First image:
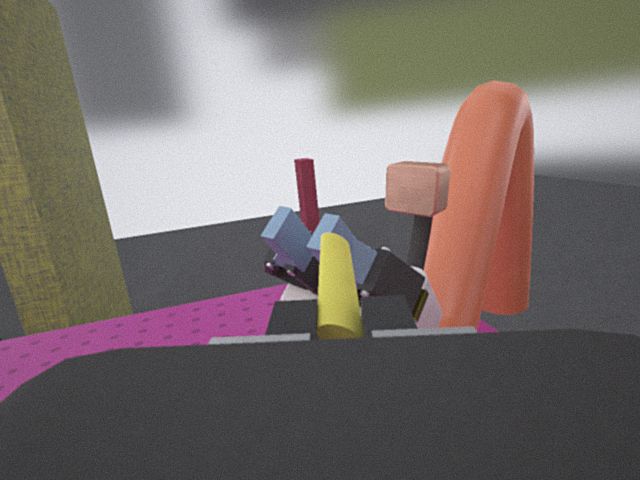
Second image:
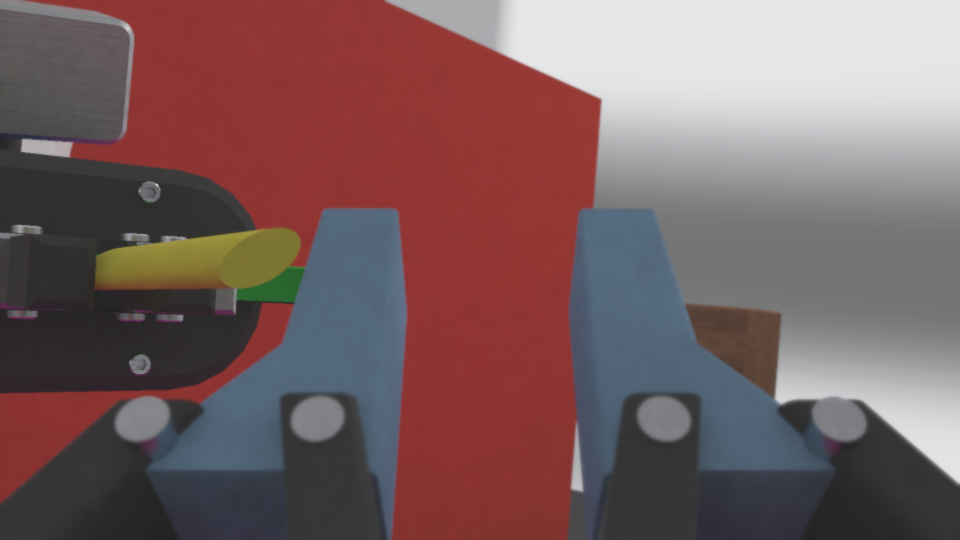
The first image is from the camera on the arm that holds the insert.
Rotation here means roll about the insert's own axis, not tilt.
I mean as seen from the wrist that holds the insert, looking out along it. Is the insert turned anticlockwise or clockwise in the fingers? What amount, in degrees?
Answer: 30.0° clockwise

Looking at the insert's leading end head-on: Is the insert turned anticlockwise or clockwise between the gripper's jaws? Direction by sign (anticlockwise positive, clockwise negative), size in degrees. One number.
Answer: 30.0

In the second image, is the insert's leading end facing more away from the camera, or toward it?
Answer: Toward

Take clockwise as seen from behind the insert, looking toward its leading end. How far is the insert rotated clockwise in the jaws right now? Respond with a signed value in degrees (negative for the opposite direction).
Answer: 30.0

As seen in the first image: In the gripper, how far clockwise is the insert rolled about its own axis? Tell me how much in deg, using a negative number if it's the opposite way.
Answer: 30.0
